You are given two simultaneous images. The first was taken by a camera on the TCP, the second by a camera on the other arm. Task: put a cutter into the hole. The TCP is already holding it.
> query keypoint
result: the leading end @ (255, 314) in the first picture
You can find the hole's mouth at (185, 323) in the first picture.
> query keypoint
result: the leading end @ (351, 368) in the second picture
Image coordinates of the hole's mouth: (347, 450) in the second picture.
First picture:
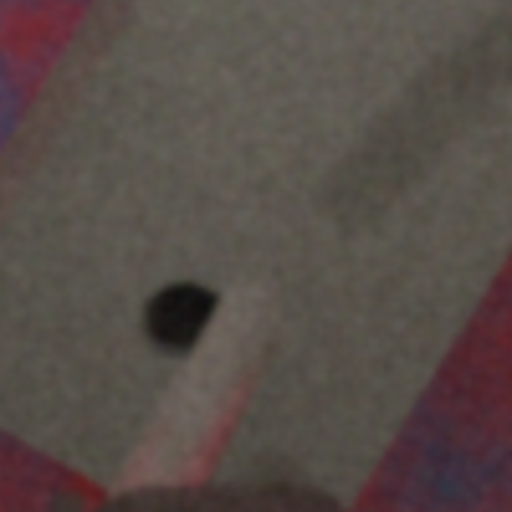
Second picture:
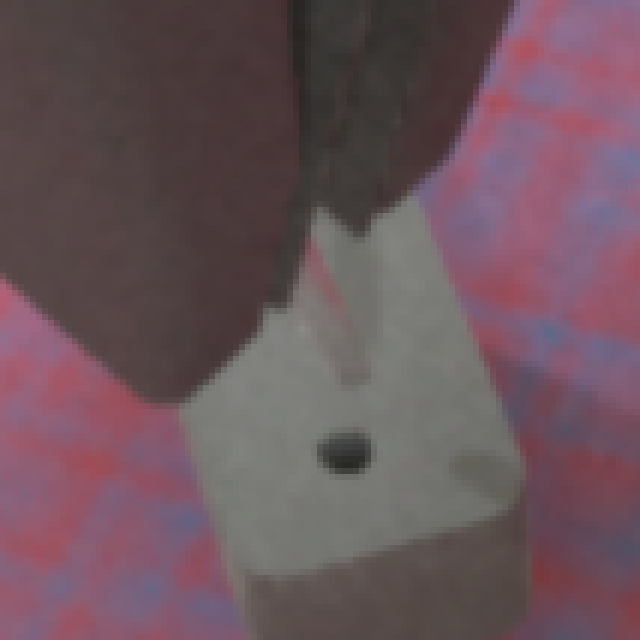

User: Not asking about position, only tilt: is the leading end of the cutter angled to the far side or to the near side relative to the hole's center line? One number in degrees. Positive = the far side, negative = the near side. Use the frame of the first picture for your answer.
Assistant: -3.9

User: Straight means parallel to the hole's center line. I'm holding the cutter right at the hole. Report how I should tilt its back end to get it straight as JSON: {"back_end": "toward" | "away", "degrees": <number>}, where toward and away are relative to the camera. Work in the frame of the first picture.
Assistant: {"back_end": "toward", "degrees": 3.9}

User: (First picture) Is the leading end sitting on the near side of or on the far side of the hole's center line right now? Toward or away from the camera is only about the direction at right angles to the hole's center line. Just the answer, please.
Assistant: near side

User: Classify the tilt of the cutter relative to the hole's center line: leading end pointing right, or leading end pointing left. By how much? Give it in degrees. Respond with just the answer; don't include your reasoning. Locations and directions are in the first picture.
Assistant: 15.1° right

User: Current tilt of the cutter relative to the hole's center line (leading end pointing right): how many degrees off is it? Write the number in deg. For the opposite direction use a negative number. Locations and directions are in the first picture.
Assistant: 15.1

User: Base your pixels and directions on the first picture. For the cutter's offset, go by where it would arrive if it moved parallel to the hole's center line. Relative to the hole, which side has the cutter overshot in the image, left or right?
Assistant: Right
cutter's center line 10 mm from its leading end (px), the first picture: (203, 407)
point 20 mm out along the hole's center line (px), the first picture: (193, 483)
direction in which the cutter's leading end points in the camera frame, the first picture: [0.23, -0.18, 0.96]
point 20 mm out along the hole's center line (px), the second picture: (321, 275)
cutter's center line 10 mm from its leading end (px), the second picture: (322, 313)
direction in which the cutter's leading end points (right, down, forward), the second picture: [0.12, 0.42, 0.90]
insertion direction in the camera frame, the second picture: [0.03, 0.64, 0.77]
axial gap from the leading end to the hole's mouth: 4.8 mm
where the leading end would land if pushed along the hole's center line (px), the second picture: (356, 408)
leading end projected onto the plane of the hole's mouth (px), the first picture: (251, 281)
